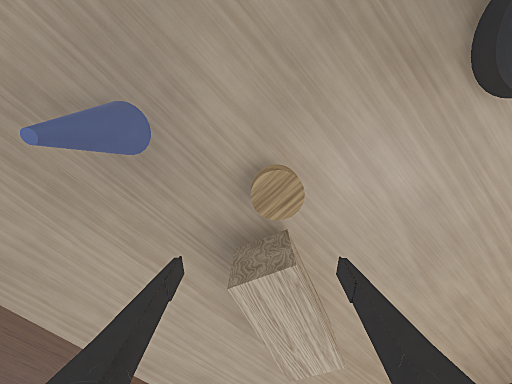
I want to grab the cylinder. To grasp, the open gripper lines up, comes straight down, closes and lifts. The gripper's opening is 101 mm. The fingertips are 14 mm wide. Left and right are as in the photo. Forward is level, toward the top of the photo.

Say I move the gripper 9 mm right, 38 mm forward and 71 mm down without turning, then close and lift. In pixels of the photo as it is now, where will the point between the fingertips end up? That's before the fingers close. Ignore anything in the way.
(269, 178)

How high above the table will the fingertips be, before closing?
6 mm

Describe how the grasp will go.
It's held firmly, and lifts cleanly.

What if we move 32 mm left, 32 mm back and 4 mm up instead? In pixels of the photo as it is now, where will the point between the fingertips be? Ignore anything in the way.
(213, 305)

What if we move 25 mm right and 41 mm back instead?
(293, 310)
